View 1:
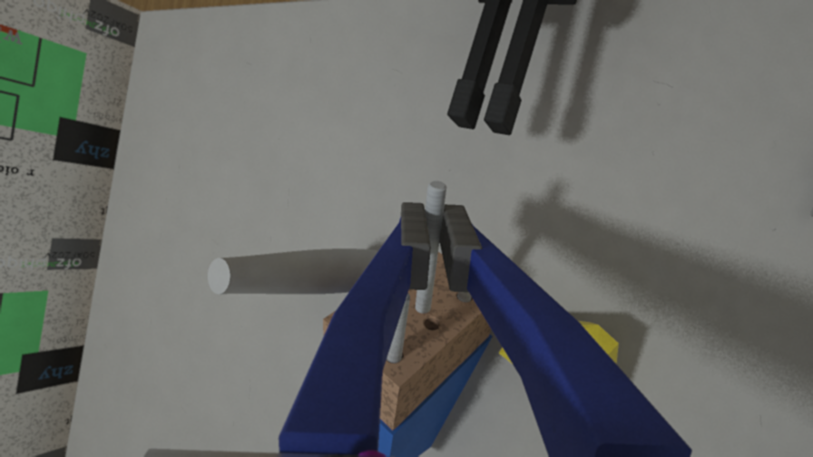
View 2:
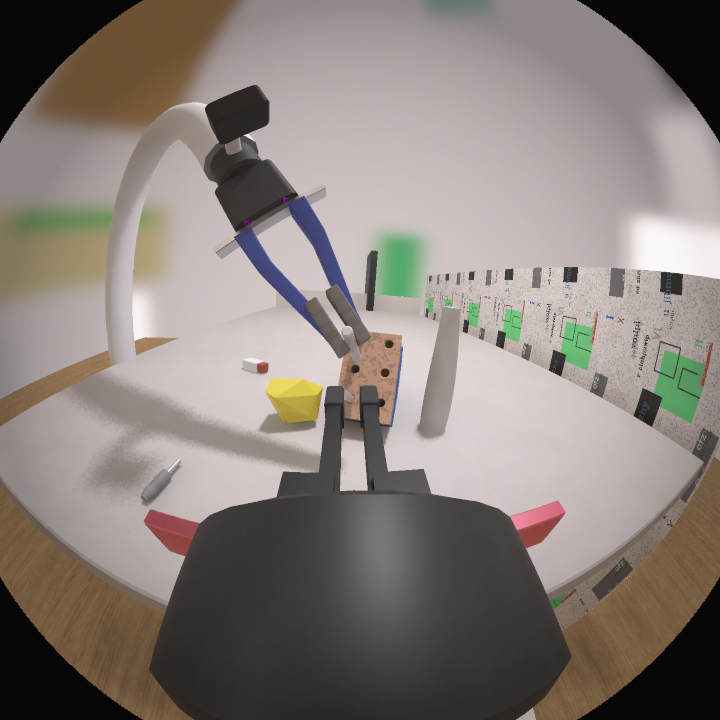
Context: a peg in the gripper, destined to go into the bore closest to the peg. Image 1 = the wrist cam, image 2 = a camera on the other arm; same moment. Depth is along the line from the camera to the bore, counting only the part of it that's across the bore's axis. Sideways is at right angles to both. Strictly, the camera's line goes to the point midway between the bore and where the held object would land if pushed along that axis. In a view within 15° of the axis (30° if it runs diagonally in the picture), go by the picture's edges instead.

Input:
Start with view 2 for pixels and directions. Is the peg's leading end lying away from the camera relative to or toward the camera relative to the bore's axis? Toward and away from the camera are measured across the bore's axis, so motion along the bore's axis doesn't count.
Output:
Away

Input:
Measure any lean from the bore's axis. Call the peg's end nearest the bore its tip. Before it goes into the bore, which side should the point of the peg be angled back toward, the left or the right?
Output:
It should be angled back toward the right.

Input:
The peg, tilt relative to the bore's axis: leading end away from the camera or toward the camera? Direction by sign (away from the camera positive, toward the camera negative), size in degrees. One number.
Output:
1
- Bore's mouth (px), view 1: [431, 323]
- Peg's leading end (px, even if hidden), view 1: [422, 308]
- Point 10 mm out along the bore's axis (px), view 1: [434, 309]
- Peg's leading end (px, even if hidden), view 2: [357, 360]
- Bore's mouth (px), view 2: [355, 368]
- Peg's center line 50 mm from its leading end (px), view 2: [350, 340]
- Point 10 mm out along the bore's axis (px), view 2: [353, 366]
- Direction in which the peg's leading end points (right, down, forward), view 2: [0.09, 0.27, 0.96]
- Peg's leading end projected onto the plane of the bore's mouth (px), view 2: [359, 364]
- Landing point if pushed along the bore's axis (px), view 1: [420, 324]
